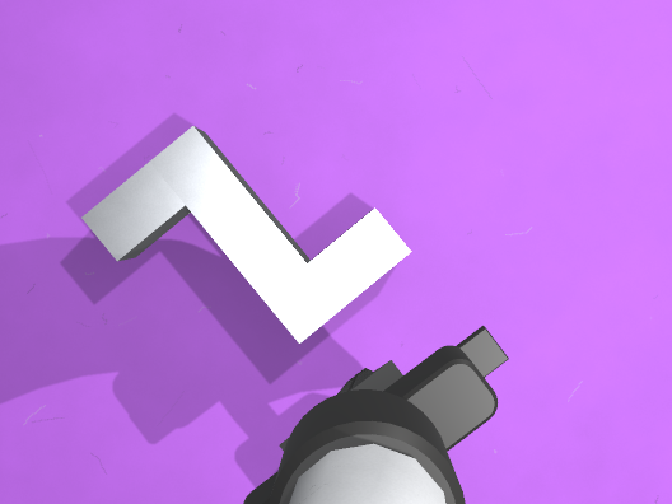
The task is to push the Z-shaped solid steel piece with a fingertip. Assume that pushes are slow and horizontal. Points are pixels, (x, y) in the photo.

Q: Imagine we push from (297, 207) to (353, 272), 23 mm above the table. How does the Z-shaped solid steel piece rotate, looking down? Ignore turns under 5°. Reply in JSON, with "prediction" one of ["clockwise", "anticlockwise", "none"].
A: {"prediction": "clockwise"}
